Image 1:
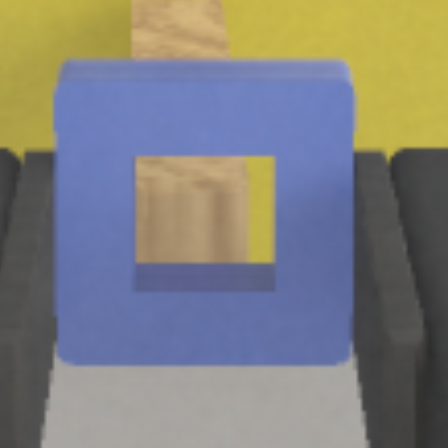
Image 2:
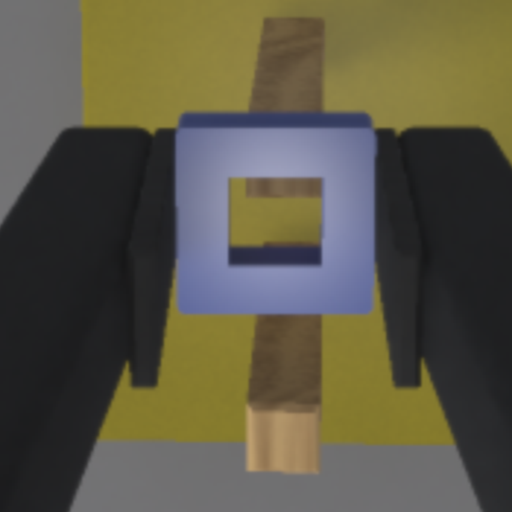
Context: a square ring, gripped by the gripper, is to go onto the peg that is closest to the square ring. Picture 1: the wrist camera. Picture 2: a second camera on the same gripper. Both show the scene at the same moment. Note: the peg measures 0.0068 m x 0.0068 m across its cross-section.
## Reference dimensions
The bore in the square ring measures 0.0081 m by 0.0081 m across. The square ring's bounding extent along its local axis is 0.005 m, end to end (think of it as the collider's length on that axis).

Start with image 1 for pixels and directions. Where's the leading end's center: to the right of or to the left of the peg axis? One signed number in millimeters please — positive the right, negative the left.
0.9
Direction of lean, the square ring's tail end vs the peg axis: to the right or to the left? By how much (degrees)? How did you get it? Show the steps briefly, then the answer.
Leading end at (204, 197)
10 mm back along its center line: (204, 256)
If it were straight, that would be at (210, 258)
The difference has a component of 5.7 px to the left
At about 18.24 px/mm, that's 5.7 / 18.24 = 0.3 mm
Its tail end leans asin(0.3 / 10) = 2° that way, so its leading end points to the right
=> Left, 2°
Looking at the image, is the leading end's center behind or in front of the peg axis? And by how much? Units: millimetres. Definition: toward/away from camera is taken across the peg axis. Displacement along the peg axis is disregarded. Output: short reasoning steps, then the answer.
Image 1: leading end at (204, 197), peg at (192, 238)
Image 2: leading end at (275, 202), peg at (283, 163)
Let g be the gap along the axis, d the offset away from image 1's camera, and s the offset to the right in image 1
s ≈ 0.9 mm
In image 1 it looks -2.3 mm out along the axis: 0.35 g + 0.94 d - 0.01 s = -2.3
In image 2 it looks 3.5 mm out along the axis: 0.31 g - 0.94 d + 0.16 s = 3.5
Solving: g = 1.6 mm, d = -3.0 mm
=> In front, 3.0 mm
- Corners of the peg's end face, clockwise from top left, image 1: (144, 194), (239, 193), (238, 282), (145, 283)
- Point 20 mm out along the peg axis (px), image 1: (202, 374)
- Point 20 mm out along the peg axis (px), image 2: (276, 243)
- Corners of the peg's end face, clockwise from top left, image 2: (252, 132), (315, 133), (315, 193), (252, 193)
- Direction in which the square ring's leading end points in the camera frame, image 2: [0.00, -0.18, 0.98]
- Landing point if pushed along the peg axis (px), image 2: (276, 197)
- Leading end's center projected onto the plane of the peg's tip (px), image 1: (203, 188)
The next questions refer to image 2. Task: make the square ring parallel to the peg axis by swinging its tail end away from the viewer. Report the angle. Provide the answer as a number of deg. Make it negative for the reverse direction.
-1
